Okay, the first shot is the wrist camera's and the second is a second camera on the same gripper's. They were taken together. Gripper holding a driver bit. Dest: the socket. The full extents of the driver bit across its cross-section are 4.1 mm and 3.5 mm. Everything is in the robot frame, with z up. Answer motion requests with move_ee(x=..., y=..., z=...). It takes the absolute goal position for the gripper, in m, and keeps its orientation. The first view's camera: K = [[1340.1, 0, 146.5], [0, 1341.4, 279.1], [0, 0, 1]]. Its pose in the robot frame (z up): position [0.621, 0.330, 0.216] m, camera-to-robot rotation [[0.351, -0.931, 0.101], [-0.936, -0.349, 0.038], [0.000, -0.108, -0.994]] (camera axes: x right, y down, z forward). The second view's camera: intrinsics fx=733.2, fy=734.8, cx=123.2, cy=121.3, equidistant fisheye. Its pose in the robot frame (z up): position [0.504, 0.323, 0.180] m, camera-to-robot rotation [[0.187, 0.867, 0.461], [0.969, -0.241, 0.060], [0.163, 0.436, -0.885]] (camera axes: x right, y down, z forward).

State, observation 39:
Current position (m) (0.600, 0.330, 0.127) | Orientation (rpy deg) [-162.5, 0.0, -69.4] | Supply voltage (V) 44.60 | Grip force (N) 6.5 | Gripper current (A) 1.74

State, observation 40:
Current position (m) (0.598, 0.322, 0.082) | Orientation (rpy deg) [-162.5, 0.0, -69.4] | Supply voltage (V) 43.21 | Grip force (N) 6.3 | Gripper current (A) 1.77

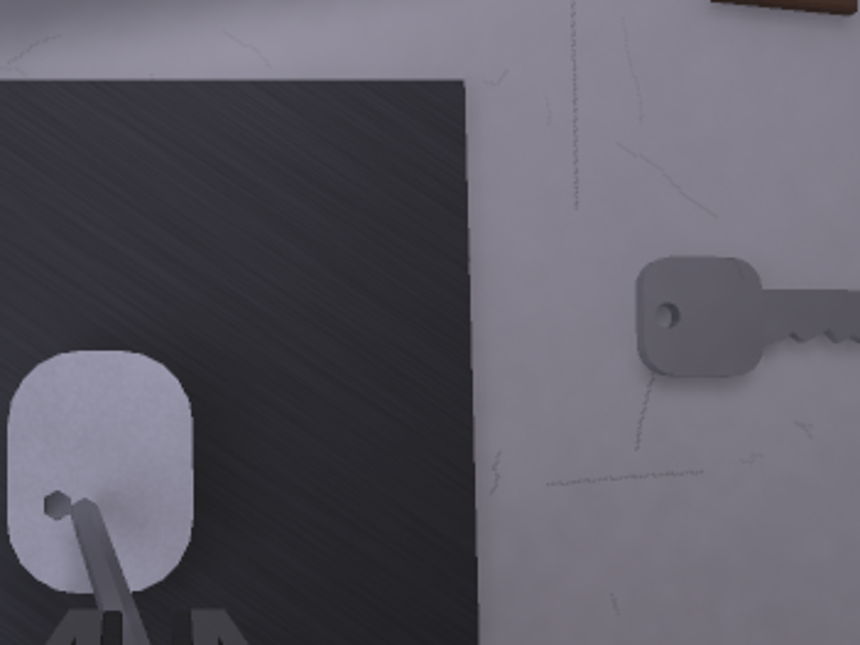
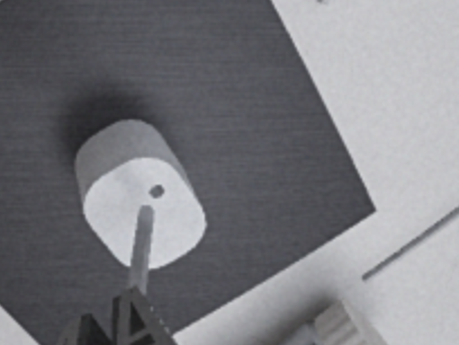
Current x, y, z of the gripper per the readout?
(0.598, 0.322, 0.082)

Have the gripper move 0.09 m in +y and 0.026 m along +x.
move_ee(x=0.624, y=0.412, z=0.082)

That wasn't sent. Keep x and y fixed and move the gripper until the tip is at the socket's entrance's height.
move_ee(x=0.598, y=0.322, z=0.076)
